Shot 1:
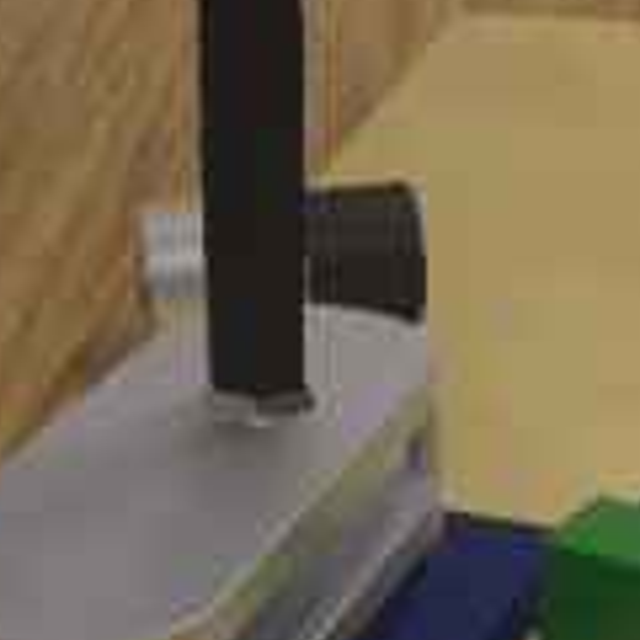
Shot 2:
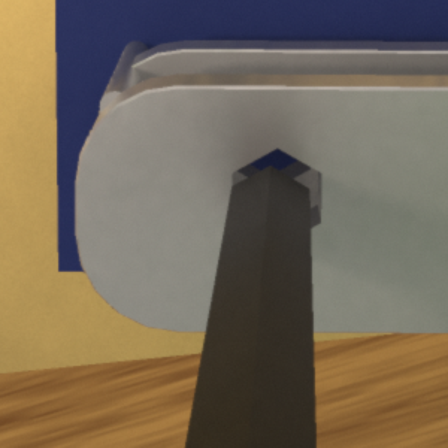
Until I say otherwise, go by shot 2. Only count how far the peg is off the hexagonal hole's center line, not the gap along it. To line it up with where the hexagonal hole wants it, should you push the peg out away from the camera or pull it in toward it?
Pull in
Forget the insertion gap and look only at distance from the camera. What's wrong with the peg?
Too far from the camera.
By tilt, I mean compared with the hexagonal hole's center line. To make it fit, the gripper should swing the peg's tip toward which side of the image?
Left
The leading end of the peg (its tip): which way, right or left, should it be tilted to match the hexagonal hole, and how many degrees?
Left, 4°
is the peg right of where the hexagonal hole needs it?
no
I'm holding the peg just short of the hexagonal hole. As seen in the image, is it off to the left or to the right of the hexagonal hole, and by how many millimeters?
To the left, 1.2 mm
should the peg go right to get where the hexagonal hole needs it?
yes
